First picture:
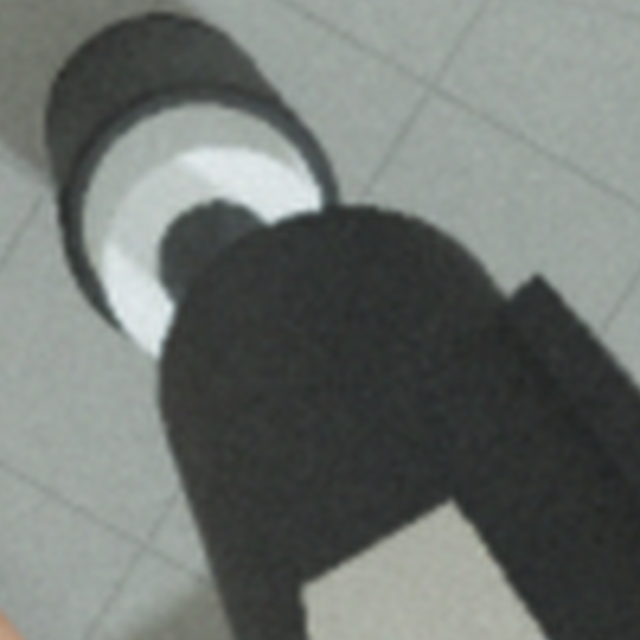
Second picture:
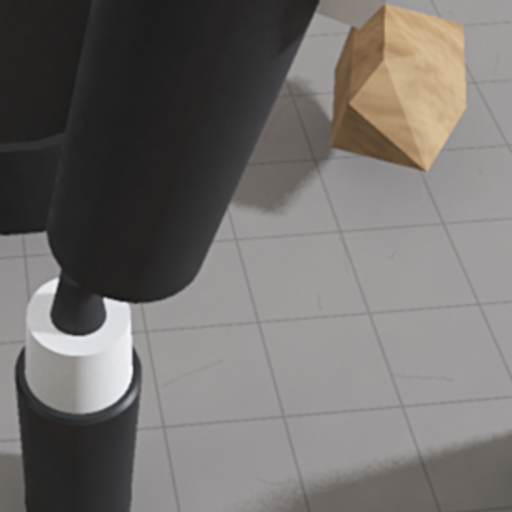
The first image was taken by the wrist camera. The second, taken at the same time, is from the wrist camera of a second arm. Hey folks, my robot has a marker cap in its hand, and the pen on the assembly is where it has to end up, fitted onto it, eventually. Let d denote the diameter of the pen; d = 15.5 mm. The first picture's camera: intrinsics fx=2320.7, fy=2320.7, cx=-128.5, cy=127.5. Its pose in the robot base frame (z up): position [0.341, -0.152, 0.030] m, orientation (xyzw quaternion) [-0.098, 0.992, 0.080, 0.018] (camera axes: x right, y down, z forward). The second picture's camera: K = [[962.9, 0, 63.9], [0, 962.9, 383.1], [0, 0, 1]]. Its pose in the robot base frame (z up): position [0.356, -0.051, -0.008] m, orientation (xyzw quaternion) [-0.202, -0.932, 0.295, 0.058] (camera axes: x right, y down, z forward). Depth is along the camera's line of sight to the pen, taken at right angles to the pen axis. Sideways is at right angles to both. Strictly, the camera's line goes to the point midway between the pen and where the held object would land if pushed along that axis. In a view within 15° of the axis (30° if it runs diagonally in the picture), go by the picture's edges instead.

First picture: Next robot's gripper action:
Swing the marker cap's tail end 10° closer to the camera, pivoting on its leading end. Shift the marker cap 3 mm left and 5 mm closer to the camera. Then slide it straight on.
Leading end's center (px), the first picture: x=334, y=371
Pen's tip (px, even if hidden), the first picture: x=233, y=293
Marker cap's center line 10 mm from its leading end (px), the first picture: x=377, y=453
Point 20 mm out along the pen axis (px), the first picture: x=275, y=386
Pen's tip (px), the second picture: x=78, y=272
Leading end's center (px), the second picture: x=125, y=238
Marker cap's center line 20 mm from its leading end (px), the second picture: x=164, y=119
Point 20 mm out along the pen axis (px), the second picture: x=78, y=151
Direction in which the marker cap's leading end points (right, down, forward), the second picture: [-0.15, 0.49, 0.86]
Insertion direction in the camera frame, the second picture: [0.01, 0.57, 0.82]
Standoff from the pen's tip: 6 mm
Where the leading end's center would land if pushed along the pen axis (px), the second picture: x=124, y=269
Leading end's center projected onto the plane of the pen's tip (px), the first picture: x=320, y=346
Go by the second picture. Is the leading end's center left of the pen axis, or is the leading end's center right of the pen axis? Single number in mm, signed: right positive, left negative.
6
